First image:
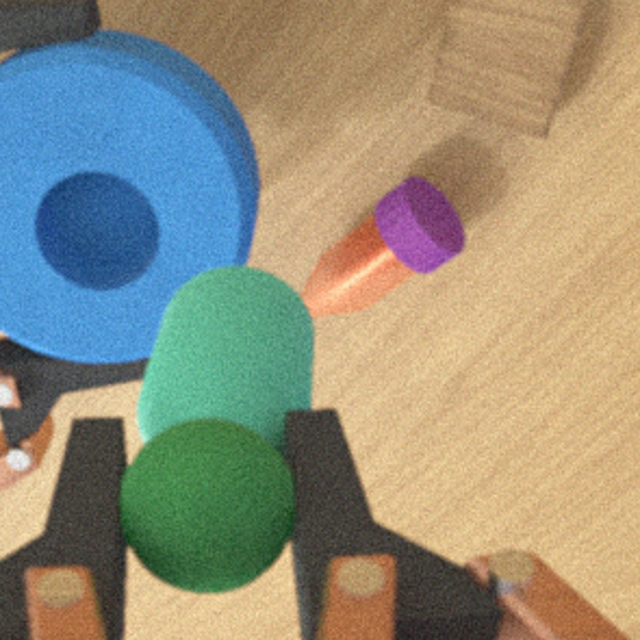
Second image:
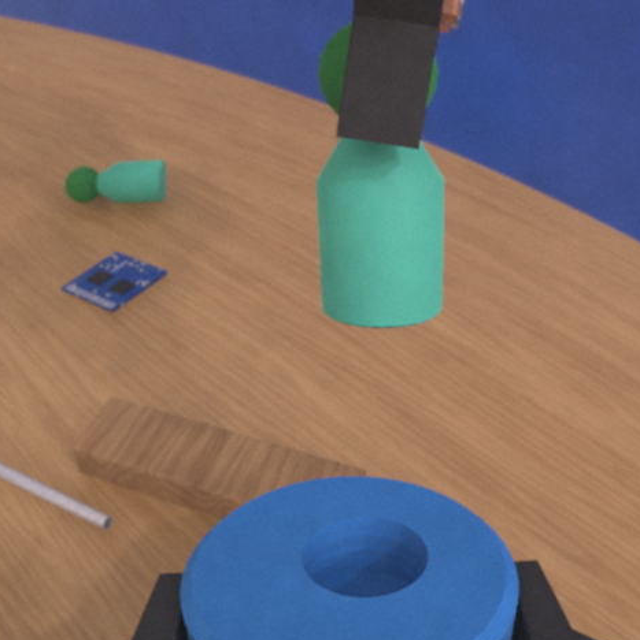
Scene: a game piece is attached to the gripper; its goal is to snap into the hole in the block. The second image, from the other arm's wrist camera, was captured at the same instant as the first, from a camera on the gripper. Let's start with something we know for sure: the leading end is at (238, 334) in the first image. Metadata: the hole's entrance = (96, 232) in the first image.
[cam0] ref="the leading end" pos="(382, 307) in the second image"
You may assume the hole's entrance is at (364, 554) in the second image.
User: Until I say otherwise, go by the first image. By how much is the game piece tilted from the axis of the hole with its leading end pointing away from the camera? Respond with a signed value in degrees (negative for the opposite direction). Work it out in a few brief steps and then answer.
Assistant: Leading end at (238, 334)
50 mm back along its center line: (200, 546)
If it were straight, that would be at (200, 546)
The difference has a component of 0.0 px farther from the camera
At about 7.52 px/mm, that's 0.0 / 7.52 = 0.0 mm
Its back end leans asin(0.0 / 50) = 0° that way
=> 0
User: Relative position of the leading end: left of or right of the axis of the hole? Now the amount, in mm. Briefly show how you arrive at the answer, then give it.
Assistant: Leading end at (238, 334), hole at (96, 232)
Gap along the axis ≈ 35.6 mm
Pushed straight in, it lands at (254, 241)
Its miss has a component of 152.7 px right
Scale that way ≈ 5.79 px/mm
Offset = 152.7 / 5.79 = 26.4 mm
=> 26.4 mm right
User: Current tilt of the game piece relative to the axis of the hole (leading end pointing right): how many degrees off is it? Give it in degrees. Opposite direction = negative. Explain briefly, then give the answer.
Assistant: Leading end at (238, 334)
50 mm back along its center line: (200, 546)
If it were straight, that would be at (200, 546)
The difference has a component of 0.0 px right
At about 9.43 px/mm, that's 0.0 / 9.43 = 0.0 mm
Its back end leans asin(0.0 / 50) = 0° that way
=> 0
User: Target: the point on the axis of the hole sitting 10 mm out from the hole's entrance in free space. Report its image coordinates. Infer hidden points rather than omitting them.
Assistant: (85, 254)
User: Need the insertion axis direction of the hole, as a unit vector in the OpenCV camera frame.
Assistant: [0.13, -0.40, 0.91]
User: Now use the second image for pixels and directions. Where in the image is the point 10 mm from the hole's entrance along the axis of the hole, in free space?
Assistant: (364, 508)
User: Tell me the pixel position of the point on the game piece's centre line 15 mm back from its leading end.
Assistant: (381, 228)
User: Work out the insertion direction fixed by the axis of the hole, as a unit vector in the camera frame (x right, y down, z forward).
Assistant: [0.03, 0.83, 0.56]
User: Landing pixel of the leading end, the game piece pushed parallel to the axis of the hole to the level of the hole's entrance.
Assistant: (383, 470)
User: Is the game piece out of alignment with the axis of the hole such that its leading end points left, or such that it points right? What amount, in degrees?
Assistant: 0°
